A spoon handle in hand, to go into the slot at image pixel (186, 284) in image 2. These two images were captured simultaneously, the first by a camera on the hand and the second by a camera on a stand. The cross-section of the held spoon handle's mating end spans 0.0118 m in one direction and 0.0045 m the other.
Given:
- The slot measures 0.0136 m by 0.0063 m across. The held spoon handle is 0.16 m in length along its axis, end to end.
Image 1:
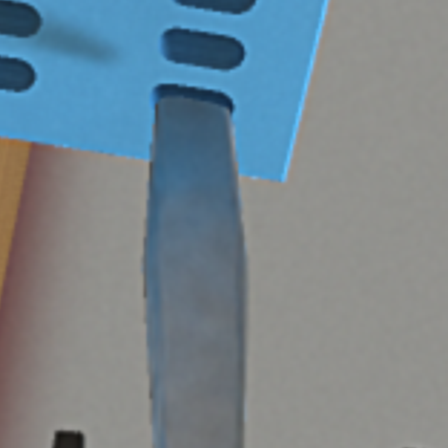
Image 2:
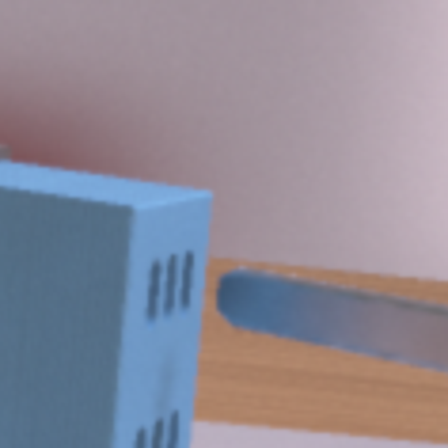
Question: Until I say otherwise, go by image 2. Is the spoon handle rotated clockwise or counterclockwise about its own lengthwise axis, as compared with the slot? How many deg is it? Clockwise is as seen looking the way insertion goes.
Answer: Clockwise, 1°
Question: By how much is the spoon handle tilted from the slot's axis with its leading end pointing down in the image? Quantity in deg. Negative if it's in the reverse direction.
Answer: -1
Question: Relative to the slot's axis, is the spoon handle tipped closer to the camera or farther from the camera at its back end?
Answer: Closer
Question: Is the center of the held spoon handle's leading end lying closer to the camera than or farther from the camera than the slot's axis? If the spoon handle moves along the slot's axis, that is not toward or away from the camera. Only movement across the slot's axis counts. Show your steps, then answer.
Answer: Image 2: leading end at (221, 293), slot at (186, 284)
Image 1: leading end at (193, 108), slot at (191, 103)
Let g be the gap along the axis, d the offset away from image 2's camera, and s the offset downward in image 2
s ≈ 0.6 mm
In image 2 it looks 6.6 mm out along the axis: 0.96 g + 0.28 d = 6.6
In image 1 it looks 0.6 mm out along the axis: 0.56 g + 0.81 d - 0.17 s = 0.6
Solving: g = 8.3 mm, d = -4.9 mm
Final answer: Closer
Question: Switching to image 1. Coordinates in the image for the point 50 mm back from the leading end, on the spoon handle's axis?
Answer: (195, 234)
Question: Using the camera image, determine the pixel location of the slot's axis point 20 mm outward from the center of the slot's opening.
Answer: (182, 180)
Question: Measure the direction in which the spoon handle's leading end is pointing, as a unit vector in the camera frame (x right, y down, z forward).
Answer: [0.01, -0.30, 0.95]
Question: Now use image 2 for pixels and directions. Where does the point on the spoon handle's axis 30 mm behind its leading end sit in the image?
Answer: (362, 322)
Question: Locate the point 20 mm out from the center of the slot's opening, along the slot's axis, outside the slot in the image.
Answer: (289, 301)
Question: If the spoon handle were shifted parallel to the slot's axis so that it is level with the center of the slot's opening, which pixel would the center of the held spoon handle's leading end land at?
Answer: (178, 286)
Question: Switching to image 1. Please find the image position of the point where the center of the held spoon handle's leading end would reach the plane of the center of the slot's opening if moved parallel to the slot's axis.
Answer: (196, 78)
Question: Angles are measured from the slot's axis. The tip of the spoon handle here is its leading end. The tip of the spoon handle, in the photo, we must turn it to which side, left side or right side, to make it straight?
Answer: right
